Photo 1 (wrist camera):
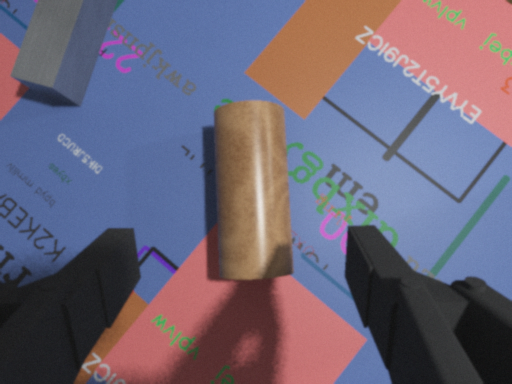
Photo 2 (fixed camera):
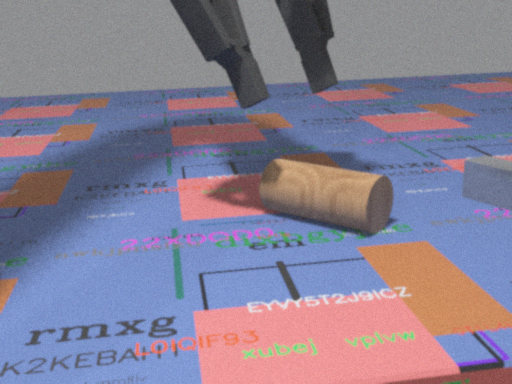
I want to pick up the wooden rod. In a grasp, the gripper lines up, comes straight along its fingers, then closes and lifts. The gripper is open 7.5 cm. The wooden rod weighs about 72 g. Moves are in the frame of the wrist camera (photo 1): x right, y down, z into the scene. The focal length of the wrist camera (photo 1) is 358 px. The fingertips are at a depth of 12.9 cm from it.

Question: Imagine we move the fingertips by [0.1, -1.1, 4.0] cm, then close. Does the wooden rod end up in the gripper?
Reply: No.

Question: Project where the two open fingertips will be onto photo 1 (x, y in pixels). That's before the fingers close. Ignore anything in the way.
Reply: [167, 215] and [326, 213]

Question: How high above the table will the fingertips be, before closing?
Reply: 5.2 cm

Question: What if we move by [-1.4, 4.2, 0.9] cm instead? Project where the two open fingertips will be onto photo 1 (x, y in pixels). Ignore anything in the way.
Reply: [108, 358] and [302, 358]

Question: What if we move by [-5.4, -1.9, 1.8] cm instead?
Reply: [22, 199] and [202, 197]
